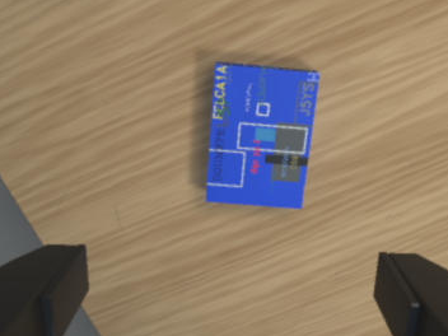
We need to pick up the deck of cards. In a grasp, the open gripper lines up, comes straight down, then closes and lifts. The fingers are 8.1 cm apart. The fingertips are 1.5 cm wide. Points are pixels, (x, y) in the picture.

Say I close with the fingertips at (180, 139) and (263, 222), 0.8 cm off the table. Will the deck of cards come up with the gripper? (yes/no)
no
